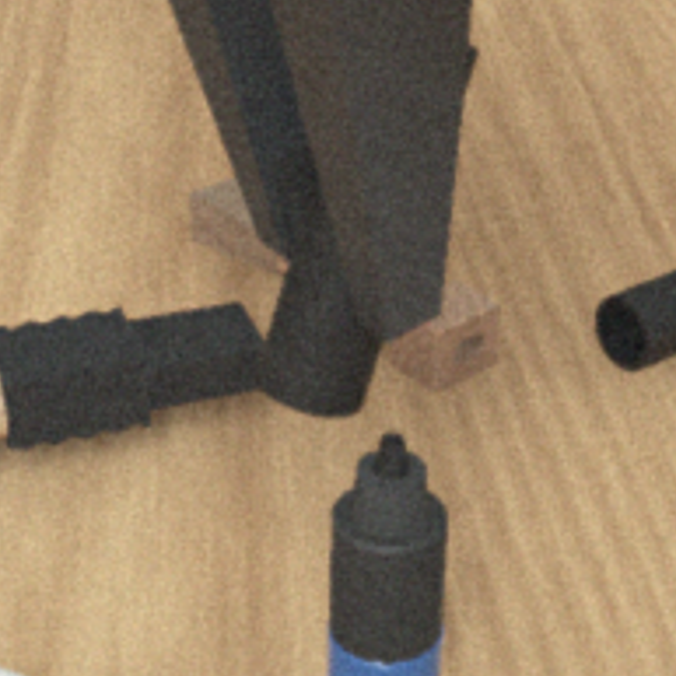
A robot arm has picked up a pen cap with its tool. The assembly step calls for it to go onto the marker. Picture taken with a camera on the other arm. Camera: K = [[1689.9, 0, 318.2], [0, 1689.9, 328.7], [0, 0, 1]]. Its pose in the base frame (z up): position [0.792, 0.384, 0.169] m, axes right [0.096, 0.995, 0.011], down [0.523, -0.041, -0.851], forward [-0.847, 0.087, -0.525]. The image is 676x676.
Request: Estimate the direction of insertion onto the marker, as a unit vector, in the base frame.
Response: [0.00, 0.00, -1.00]

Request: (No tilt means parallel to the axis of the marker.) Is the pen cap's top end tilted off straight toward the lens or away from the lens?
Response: Away from the lens, 9 degrees.

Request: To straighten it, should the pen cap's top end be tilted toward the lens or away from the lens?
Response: Toward the lens, 9 degrees.

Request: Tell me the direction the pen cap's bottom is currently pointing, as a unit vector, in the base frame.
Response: [0.12, -0.28, -0.95]

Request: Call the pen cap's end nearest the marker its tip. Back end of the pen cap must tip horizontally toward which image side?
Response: Left

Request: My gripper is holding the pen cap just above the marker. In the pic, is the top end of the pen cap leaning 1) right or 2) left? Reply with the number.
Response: 1

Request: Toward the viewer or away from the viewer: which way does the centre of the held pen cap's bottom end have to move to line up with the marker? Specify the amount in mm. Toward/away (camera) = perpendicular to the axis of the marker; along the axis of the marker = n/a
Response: Toward, 6.5 mm

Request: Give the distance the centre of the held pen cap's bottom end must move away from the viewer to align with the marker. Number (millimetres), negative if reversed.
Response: -6.5
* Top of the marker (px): [392, 439]
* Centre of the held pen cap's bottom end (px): [308, 391]
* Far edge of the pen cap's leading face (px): [308, 367]
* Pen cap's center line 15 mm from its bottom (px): [338, 296]
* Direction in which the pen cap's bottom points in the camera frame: [-0.27, 0.88, 0.38]
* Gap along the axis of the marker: 3.2 mm
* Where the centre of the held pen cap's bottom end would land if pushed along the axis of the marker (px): [308, 410]
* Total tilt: 18°
